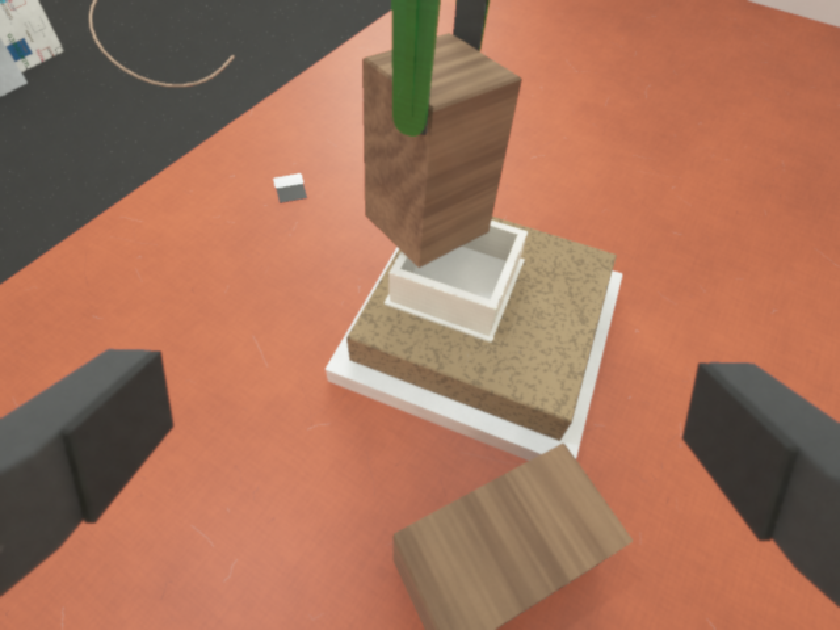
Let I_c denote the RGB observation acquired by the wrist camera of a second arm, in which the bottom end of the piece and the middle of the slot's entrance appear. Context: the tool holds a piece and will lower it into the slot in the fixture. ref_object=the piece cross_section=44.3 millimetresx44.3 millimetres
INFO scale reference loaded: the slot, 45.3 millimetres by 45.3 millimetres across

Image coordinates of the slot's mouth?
(460,251)
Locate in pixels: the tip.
(426,225)
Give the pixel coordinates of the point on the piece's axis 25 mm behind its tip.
(430,184)
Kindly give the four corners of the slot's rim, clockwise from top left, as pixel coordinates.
(434,207), (518,234), (490,299), (400,269)
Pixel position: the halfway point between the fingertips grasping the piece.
(439,94)
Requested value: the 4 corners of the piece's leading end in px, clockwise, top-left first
(367,217), (433,188), (485,233), (419,267)
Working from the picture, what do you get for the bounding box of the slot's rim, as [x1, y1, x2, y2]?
[400, 207, 518, 299]
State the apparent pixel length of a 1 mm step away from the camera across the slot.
1.5
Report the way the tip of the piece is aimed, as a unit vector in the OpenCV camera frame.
[-0.06, 0.63, 0.77]
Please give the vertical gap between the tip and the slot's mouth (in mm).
2 mm
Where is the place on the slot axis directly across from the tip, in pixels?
(461,247)
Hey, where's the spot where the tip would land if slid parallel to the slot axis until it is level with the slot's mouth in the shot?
(426,228)
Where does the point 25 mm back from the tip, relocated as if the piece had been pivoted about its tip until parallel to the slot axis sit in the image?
(429,186)
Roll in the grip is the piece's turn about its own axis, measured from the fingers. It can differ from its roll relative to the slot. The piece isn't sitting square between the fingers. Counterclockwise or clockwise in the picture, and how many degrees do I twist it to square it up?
Counterclockwise, 30°
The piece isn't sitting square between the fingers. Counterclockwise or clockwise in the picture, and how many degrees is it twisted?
Clockwise, 30°
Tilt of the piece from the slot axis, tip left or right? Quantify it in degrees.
Left, 1°
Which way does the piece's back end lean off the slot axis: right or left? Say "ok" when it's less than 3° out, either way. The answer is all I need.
ok
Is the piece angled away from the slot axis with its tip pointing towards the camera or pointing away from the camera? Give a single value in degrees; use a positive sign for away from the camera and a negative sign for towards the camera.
-4
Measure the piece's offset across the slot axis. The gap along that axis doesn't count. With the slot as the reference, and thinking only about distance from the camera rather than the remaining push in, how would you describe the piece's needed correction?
Closer to the camera
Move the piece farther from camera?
No
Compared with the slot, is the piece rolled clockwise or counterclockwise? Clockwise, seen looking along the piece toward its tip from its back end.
Clockwise
